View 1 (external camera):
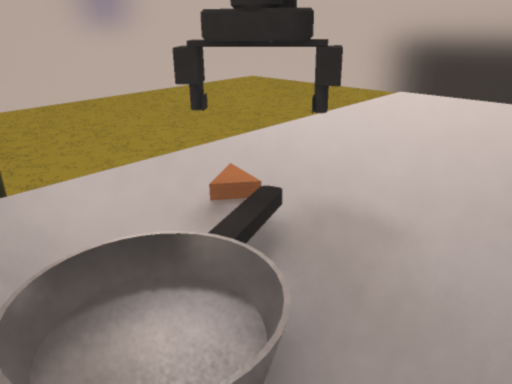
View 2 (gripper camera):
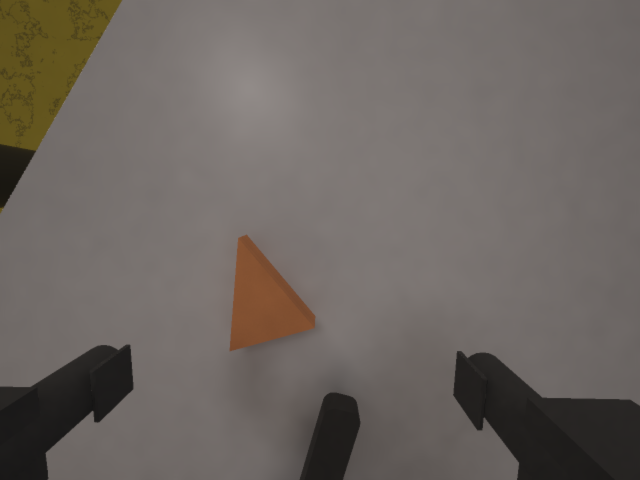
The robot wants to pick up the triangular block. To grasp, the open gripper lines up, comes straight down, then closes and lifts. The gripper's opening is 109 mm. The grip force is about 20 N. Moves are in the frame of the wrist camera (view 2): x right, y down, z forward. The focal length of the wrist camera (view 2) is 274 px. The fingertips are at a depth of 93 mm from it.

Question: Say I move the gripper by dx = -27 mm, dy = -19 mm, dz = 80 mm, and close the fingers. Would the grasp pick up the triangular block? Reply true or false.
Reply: true

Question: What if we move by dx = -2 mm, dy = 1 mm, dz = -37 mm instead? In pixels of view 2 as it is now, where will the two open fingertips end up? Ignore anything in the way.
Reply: (1, 453) and (536, 465)

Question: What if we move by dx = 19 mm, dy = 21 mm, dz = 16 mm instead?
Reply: (207, 401) and (482, 407)

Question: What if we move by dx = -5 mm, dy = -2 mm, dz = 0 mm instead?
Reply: (117, 360) and (439, 367)

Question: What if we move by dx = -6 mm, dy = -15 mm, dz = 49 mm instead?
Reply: (185, 294) and (396, 298)

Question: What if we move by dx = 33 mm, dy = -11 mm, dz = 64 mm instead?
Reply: (266, 295) and (456, 298)

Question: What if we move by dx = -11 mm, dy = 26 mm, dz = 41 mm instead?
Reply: (166, 382) and (390, 386)
